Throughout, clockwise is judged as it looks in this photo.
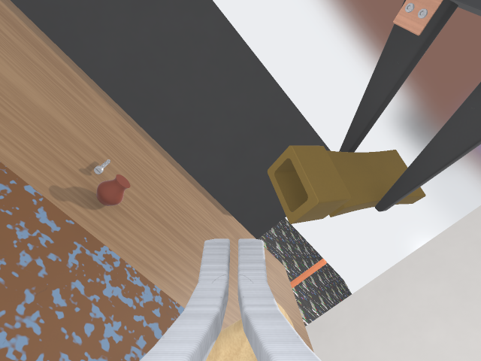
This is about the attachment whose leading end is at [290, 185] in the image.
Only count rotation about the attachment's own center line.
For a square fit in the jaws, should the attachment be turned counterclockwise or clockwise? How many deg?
counterclockwise, 16°
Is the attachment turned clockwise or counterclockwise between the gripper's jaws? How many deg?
clockwise, 16°
